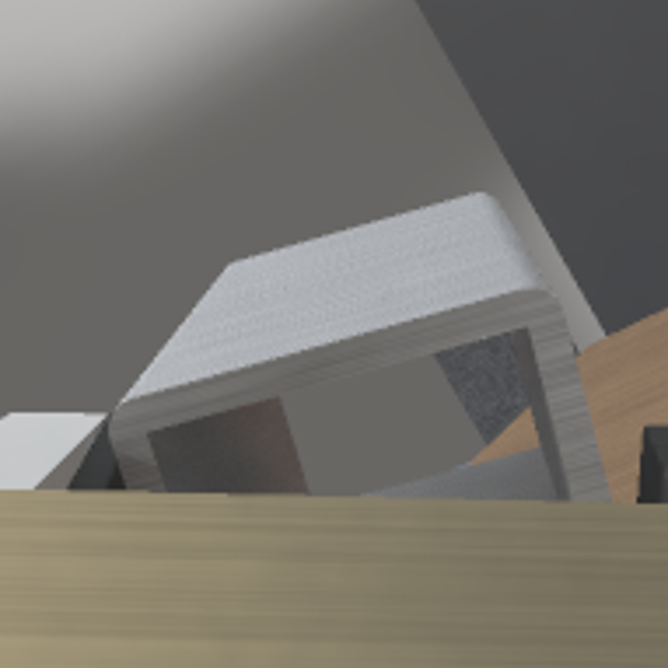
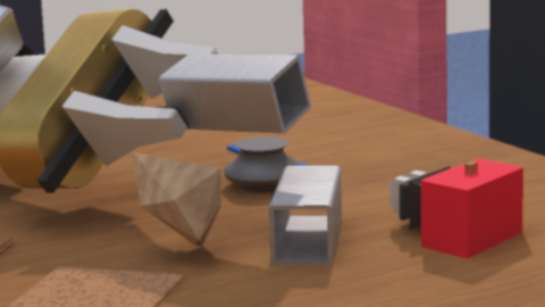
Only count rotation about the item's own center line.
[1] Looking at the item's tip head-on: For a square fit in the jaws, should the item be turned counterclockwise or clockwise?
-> Counterclockwise
